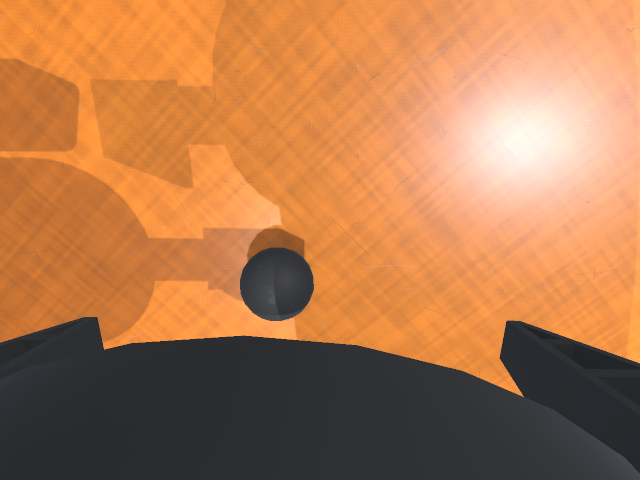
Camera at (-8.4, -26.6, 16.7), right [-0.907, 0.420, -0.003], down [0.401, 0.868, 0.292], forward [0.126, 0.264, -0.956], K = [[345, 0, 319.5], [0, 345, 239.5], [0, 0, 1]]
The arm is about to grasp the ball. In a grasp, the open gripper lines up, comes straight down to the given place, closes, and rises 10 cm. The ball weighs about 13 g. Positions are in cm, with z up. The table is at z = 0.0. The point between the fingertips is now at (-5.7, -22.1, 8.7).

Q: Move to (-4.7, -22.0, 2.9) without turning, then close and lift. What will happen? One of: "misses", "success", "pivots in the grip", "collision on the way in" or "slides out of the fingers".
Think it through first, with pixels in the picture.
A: Open fingertips: (165, 273) and (413, 275)
Their height above the table: 2.9 cm
Way in: clear.
The fingers overlap it by 0.5 cm from their tips.
They meet a corner or a slope.
That's too steep for friction to hold.
Answer: slides out of the fingers
